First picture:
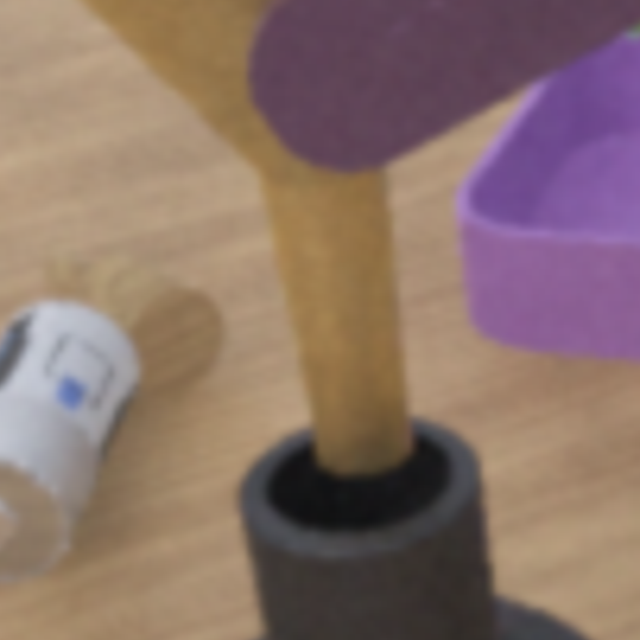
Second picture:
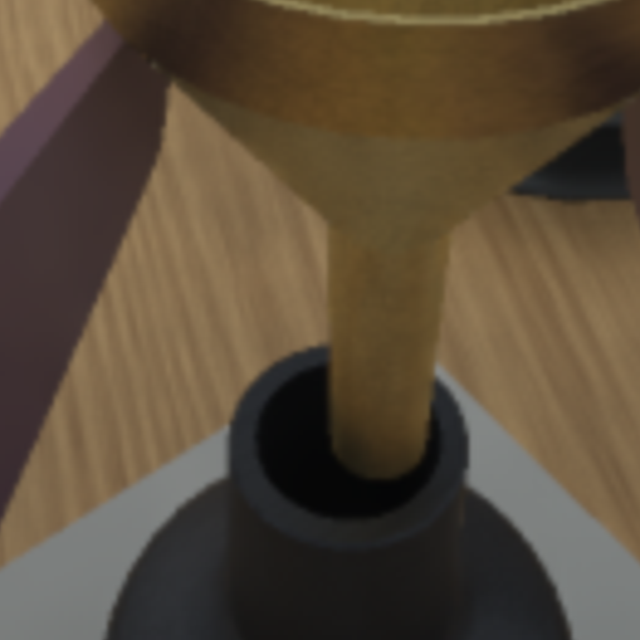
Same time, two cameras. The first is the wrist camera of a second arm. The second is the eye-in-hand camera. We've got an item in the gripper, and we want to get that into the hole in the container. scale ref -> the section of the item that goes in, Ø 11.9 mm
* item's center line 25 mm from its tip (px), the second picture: [387, 254]
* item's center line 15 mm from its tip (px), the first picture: [345, 316]

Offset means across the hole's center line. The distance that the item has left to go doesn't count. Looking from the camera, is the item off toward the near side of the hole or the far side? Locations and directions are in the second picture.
Near side

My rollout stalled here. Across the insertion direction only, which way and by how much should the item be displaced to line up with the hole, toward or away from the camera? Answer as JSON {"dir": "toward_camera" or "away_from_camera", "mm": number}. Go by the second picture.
{"dir": "away_from_camera", "mm": 1}
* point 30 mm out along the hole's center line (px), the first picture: [315, 202]
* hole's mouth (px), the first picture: [359, 478]
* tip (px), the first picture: [365, 447]
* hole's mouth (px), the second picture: [348, 436]
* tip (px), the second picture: [378, 437]

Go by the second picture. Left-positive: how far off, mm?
-3 mm

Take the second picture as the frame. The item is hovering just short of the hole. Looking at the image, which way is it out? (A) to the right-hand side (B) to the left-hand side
A
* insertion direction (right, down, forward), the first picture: [0.07, 0.82, 0.57]
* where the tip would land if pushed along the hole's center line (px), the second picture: [377, 447]
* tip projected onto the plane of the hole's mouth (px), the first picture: [367, 459]
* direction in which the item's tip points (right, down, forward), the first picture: [0.07, 0.82, 0.57]

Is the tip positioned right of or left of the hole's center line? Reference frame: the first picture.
right
